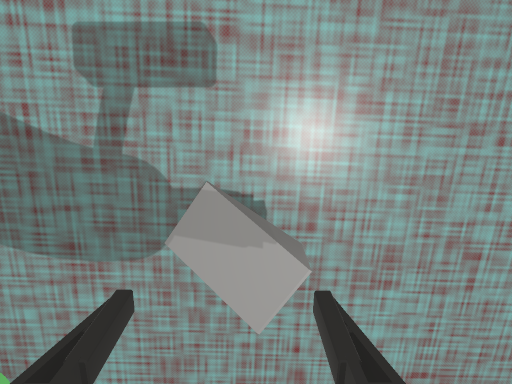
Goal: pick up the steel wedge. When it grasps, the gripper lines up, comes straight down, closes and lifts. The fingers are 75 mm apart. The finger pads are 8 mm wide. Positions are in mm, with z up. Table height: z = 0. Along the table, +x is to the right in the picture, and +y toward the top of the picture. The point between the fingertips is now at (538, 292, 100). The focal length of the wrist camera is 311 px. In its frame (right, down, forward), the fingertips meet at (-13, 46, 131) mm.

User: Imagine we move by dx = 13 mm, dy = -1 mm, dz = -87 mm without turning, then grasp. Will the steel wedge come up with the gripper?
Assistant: No

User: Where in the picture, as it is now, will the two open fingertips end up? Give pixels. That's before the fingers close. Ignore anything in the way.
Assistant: (198, 225) and (307, 227)

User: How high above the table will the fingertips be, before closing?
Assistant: 13 mm

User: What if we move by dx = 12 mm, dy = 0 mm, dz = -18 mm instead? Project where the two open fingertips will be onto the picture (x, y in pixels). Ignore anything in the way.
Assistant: (172, 277) and (329, 278)

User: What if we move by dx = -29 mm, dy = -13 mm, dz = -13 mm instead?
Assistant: (85, 308) and (246, 309)

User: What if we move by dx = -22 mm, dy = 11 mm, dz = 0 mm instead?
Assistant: (76, 278) and (260, 279)
